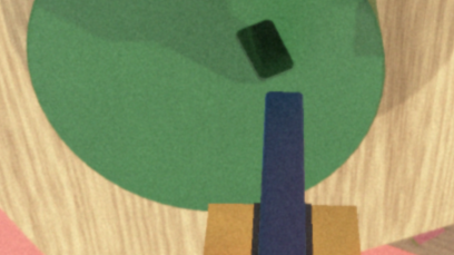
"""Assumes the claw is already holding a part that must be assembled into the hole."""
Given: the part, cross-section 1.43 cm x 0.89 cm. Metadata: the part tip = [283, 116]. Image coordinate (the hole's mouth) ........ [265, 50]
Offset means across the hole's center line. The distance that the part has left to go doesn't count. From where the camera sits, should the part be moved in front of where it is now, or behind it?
in front
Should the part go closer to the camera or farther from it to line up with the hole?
Closer
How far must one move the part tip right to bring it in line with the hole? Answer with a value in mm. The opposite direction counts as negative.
-4.8
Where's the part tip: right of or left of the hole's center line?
right
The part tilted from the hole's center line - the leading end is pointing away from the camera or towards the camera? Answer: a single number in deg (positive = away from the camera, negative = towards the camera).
0.0
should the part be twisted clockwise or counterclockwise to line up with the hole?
counterclockwise
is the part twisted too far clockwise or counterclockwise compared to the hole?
clockwise
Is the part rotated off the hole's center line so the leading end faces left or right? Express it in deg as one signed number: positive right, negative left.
0.0
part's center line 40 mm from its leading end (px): [282, 233]
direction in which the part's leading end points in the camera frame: [0.02, -0.69, 0.73]
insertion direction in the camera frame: [0.02, -0.69, 0.73]
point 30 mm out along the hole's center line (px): [262, 122]
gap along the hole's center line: 16.9 mm
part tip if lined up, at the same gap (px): [264, 89]
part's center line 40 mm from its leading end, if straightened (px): [282, 233]
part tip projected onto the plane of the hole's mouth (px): [284, 78]
